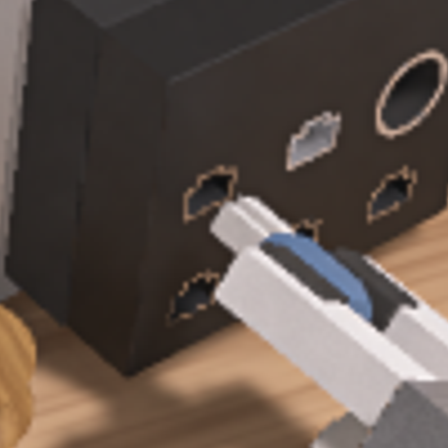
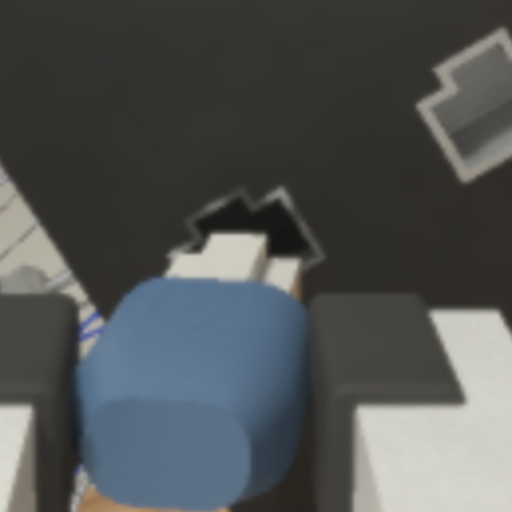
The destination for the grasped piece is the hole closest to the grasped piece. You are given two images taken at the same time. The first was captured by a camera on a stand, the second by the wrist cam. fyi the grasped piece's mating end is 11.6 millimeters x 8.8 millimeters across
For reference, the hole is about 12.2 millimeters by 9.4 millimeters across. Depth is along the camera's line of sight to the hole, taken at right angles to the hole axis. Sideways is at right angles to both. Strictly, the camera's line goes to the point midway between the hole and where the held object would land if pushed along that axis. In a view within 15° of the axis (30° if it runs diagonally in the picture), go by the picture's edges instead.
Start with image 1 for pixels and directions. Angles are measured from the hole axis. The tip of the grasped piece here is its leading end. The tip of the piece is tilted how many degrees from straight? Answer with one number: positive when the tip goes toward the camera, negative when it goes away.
-7°

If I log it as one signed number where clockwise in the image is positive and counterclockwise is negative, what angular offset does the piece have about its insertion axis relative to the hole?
32°

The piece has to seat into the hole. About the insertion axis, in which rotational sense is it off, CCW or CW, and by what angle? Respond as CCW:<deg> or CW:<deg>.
CW:32

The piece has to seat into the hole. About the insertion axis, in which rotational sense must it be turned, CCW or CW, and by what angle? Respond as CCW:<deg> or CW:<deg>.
CCW:32
